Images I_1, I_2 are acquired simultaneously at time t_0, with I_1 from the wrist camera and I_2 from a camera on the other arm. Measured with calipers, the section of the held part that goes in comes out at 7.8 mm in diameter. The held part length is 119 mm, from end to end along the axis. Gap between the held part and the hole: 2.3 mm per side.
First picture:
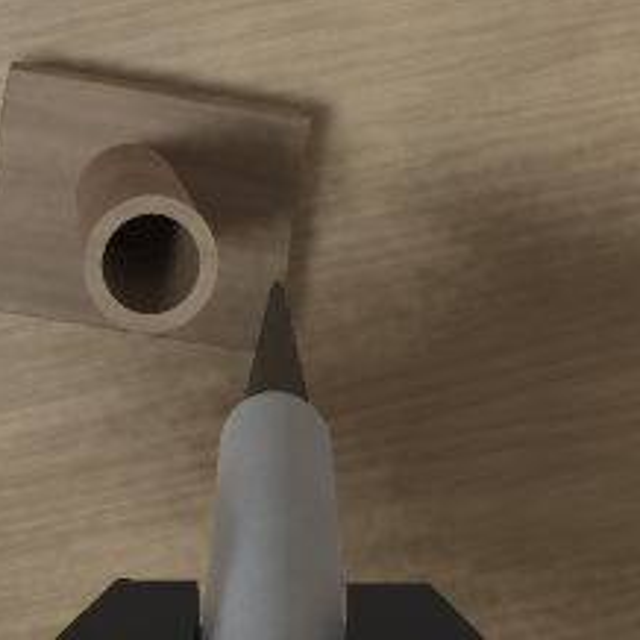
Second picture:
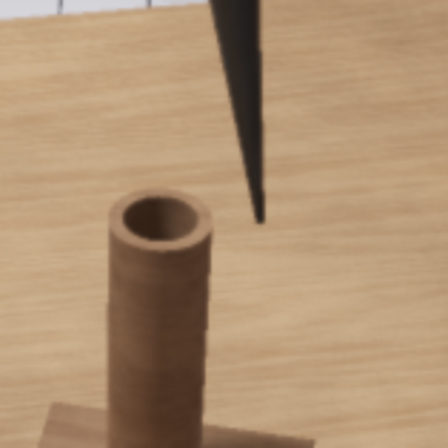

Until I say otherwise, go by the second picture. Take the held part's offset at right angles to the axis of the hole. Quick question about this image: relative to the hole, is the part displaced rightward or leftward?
It's displaced rightward.

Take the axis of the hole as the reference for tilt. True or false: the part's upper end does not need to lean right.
false

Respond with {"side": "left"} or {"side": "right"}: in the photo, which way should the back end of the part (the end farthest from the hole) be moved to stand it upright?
{"side": "right"}

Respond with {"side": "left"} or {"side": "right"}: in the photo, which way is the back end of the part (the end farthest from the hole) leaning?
{"side": "left"}

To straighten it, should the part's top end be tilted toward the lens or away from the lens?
Away from the lens, 7 degrees.

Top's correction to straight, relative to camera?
7° away from the camera.

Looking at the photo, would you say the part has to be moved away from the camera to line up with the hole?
Yes

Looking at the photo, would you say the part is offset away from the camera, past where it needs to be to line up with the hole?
No
